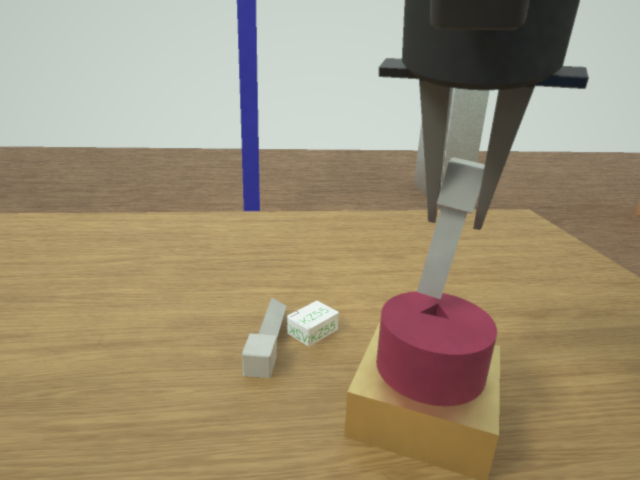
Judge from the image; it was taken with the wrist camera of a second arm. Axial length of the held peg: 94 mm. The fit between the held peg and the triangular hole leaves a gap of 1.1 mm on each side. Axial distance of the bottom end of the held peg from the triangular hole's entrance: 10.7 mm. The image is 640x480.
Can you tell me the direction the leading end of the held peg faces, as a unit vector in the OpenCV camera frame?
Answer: [-0.18, 0.92, 0.35]
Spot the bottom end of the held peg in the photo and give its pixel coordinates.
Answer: (429, 292)
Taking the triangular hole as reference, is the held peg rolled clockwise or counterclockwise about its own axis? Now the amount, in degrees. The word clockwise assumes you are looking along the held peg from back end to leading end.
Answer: 0.0 degrees
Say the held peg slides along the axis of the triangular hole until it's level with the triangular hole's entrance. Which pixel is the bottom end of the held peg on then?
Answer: (427, 305)
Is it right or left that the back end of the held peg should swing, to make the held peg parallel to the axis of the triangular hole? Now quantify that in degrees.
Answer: left, 7.1 degrees
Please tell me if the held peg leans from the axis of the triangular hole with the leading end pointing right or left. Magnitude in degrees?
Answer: left, 7.1 degrees
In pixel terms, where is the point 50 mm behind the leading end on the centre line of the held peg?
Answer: (449, 227)
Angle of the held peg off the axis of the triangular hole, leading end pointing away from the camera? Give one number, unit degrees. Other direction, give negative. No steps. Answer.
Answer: -4.7
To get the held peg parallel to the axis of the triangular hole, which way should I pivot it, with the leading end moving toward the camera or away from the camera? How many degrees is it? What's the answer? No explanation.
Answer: away, 4.7 degrees
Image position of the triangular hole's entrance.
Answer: (435, 311)
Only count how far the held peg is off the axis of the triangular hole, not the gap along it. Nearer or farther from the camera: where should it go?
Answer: nearer
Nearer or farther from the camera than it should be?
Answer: farther
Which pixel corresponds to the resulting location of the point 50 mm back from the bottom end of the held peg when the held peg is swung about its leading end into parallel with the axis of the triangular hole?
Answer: (439, 227)
